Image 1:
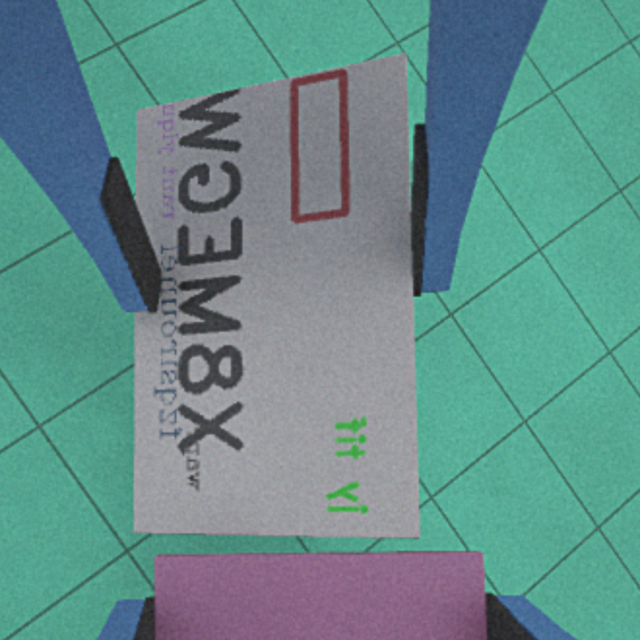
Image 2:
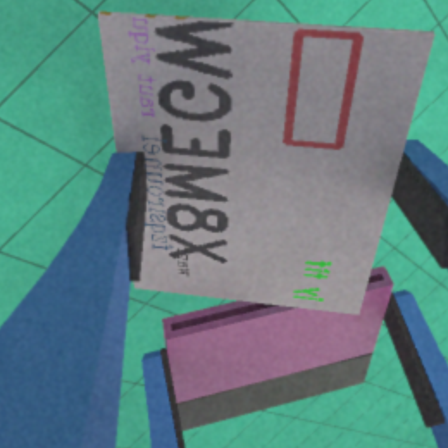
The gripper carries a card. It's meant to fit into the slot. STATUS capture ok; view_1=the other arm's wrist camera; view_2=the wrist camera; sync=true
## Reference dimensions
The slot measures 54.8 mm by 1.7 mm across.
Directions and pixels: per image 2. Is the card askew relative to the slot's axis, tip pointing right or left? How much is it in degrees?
0 degrees
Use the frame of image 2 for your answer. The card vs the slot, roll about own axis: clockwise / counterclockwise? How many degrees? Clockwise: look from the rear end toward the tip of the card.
20 degrees clockwise
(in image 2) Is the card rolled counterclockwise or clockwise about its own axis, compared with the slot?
Clockwise
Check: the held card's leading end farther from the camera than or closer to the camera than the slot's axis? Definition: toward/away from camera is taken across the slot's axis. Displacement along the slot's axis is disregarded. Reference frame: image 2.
Closer
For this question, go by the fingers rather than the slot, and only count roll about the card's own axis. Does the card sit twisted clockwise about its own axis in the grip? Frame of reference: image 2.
Yes
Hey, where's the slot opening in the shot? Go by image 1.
[317, 553]
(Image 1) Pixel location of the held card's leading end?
[267, 535]
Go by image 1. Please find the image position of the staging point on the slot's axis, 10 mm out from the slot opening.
[316, 497]
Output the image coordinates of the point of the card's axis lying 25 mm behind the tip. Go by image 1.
[265, 399]
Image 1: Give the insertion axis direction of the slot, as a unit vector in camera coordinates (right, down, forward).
[0.01, 1.00, -0.09]
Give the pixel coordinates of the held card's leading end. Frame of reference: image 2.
[244, 299]
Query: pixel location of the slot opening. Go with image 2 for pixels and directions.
[279, 301]
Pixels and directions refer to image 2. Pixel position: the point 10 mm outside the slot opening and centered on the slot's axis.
[282, 279]
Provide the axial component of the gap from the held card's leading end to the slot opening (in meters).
0.0032
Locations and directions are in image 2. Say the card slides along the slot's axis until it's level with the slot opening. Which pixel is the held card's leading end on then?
[243, 306]
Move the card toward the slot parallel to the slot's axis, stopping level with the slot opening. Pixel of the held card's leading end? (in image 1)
[267, 553]
